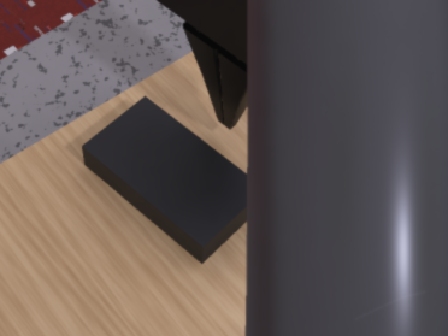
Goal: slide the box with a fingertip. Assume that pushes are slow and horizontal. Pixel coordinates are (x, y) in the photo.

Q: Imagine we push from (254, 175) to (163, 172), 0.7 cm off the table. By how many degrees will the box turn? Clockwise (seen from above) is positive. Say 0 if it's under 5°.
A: 0
